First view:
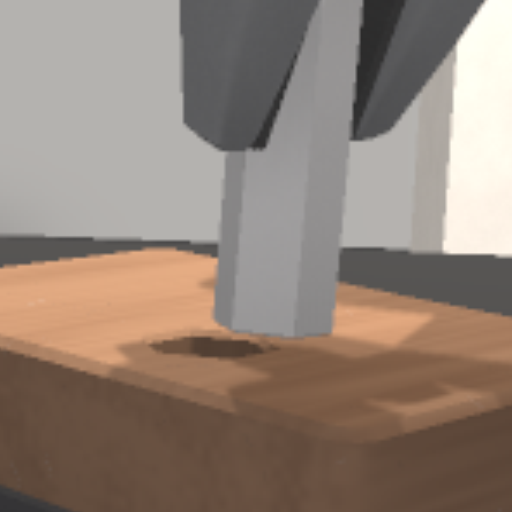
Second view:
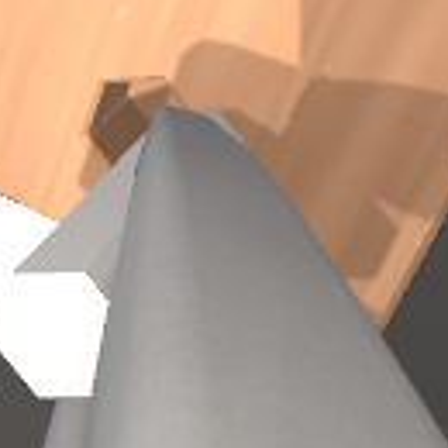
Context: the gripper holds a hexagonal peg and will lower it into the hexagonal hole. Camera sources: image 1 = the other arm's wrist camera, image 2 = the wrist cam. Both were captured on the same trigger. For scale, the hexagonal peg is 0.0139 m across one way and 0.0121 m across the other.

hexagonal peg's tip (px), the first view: (272, 328)
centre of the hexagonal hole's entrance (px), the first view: (209, 343)
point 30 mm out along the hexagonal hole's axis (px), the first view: (220, 85)
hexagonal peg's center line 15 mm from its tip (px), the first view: (283, 198)
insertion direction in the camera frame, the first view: [-0.05, 0.98, 0.20]
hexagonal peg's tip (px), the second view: (199, 161)
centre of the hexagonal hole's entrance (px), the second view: (141, 134)
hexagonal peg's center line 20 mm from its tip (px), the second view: (146, 227)
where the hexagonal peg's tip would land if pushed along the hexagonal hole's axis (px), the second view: (206, 151)
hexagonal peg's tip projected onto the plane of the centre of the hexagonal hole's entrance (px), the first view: (270, 353)
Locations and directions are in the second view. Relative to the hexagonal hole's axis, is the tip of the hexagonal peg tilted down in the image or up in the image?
down
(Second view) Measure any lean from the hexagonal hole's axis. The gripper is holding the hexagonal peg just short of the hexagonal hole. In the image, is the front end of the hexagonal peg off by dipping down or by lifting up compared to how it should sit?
down
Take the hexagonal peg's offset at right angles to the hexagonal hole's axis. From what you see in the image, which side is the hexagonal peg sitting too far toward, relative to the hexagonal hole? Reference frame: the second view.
The right
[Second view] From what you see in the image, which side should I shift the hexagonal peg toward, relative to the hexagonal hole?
The left
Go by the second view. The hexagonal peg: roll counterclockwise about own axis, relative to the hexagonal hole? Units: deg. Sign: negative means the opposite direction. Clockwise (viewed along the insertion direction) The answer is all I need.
+1
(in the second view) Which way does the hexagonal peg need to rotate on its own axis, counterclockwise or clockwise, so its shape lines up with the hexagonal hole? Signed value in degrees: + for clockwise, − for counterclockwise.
+1
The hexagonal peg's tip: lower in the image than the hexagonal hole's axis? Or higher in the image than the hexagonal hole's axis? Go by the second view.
lower
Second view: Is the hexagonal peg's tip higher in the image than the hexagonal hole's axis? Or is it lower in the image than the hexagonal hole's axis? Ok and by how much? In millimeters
lower, 1 mm
